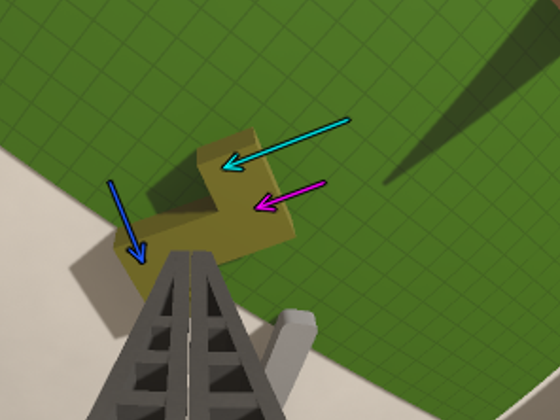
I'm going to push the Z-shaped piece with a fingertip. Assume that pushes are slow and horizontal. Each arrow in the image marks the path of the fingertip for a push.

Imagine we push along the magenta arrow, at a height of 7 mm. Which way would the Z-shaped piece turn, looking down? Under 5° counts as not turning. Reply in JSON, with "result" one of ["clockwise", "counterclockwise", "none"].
{"result": "none"}
